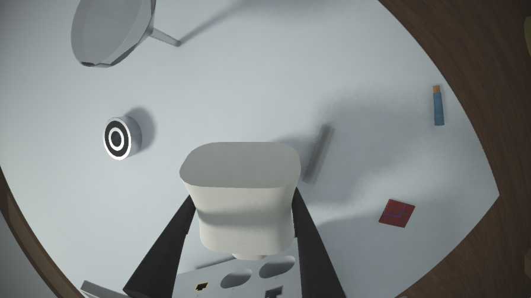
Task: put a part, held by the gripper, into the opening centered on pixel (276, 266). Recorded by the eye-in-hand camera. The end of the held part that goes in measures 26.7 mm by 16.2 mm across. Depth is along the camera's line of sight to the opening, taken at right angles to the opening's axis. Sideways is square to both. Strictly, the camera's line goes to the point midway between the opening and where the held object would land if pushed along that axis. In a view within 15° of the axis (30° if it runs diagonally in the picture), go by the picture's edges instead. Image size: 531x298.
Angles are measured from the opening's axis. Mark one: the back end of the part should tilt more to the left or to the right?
left

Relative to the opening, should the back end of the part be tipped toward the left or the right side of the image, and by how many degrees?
Toward the left side, 16 degrees

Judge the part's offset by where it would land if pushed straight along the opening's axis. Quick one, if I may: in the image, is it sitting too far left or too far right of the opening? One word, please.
left

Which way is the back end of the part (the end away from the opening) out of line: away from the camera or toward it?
Toward it

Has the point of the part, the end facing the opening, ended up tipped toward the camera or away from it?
Away from it

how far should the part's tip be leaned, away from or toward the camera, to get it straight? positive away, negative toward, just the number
-31°
